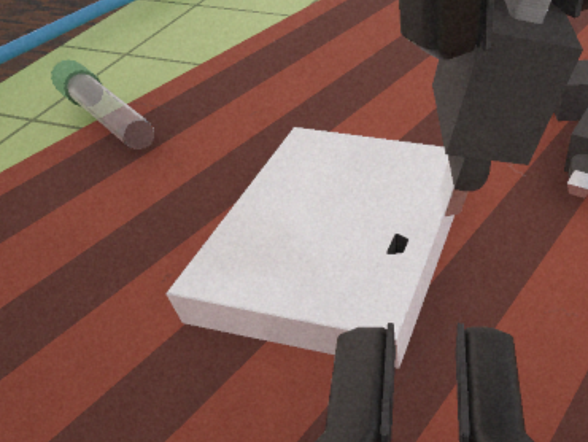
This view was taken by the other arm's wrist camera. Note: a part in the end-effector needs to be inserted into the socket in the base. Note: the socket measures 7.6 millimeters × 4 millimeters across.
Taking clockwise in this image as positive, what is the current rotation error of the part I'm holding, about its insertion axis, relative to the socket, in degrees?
-22°
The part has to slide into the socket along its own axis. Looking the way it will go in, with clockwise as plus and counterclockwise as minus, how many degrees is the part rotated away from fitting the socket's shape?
-22°
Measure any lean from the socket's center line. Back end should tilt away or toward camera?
away
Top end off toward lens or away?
toward
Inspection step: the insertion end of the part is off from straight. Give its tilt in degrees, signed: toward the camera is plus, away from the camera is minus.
-5°
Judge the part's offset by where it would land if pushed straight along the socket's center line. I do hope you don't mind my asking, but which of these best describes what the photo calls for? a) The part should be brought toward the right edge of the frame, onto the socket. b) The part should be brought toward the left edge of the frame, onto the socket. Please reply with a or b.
b
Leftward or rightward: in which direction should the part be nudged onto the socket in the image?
Leftward
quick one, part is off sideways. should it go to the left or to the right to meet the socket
to the left
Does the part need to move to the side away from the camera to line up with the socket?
Yes
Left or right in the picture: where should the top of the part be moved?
Left
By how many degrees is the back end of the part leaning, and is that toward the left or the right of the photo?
14°, toward the right.
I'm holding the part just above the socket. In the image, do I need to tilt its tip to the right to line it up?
Yes
